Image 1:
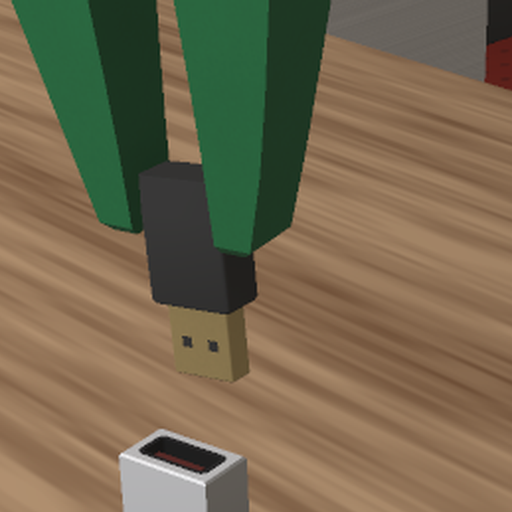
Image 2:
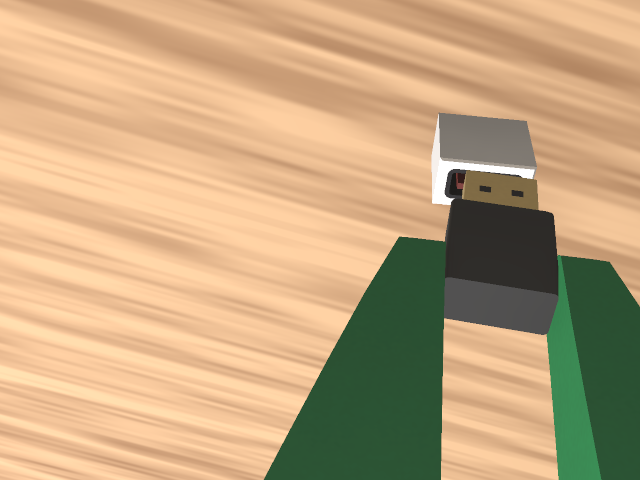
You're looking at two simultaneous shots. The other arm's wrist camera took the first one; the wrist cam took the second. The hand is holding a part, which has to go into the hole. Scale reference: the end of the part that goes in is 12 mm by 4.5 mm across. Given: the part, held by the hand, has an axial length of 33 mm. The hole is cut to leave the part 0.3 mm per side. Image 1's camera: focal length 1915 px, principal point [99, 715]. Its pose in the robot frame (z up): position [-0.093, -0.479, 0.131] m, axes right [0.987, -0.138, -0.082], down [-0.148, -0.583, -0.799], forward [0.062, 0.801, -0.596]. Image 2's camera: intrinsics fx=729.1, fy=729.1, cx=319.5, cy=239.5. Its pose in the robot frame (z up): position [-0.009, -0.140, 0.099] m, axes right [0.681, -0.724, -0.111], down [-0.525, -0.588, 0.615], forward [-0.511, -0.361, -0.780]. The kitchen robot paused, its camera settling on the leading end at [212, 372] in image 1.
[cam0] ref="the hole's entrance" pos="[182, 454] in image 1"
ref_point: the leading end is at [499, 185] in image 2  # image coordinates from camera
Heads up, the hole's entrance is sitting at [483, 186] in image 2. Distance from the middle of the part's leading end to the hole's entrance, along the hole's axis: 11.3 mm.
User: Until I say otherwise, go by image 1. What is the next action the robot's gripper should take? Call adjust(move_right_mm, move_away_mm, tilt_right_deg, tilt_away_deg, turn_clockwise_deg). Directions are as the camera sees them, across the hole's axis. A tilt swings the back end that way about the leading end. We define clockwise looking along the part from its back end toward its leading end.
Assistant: adjust(-5.7, -5.8, 3, -5, 1)
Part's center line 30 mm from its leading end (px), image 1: [192, 188]
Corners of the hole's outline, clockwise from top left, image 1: [142, 450], [162, 437], [222, 458], [202, 472]
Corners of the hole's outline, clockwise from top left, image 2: [452, 172], [519, 178], [513, 200], [448, 194]
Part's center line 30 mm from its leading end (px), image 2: [496, 294]
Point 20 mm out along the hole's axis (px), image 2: [490, 252]
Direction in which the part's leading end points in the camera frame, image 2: [0.21, -0.57, 0.79]
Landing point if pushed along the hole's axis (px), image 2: [494, 151]
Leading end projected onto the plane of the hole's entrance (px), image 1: [216, 435]
